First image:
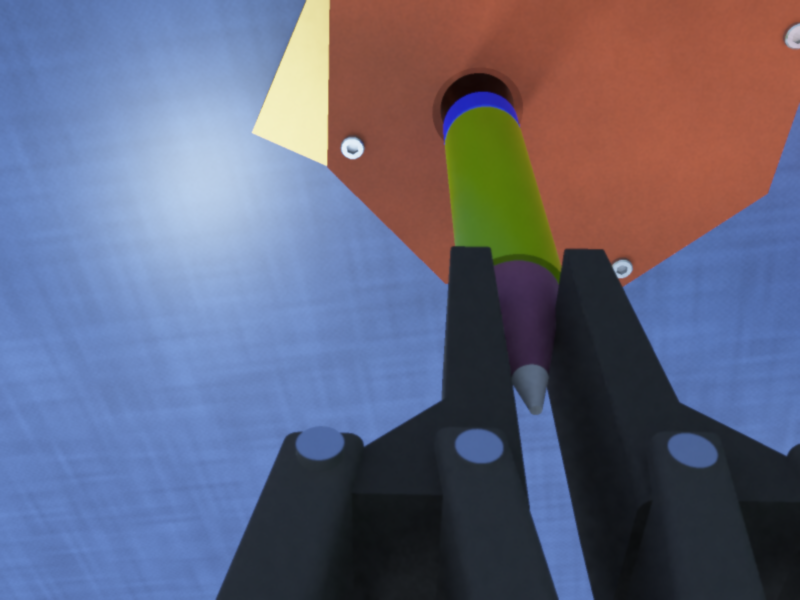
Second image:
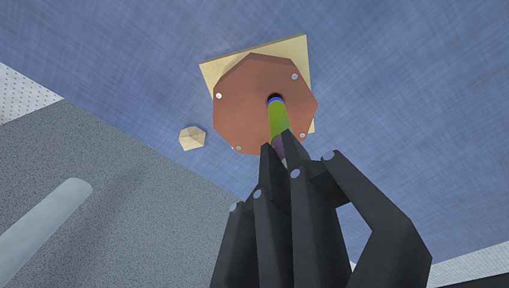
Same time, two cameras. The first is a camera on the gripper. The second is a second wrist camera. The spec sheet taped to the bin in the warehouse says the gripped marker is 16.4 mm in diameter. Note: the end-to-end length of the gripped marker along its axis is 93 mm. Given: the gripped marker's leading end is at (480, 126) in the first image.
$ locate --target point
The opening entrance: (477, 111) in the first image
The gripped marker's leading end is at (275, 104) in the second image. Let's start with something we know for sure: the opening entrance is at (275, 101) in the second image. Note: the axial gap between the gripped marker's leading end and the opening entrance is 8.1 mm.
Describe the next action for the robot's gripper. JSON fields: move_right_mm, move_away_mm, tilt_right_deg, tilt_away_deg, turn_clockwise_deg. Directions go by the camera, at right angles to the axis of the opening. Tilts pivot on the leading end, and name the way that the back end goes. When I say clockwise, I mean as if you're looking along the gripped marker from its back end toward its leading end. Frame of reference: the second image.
{"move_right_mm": 0.1, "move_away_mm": 0.0, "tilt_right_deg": 0, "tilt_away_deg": 0, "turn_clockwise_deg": 0}
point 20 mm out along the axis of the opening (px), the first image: (484, 148)
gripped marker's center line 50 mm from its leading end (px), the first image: (503, 241)
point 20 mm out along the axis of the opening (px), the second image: (276, 109)
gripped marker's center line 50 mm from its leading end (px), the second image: (280, 130)
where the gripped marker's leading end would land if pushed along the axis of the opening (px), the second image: (275, 101)
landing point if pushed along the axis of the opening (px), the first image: (477, 112)
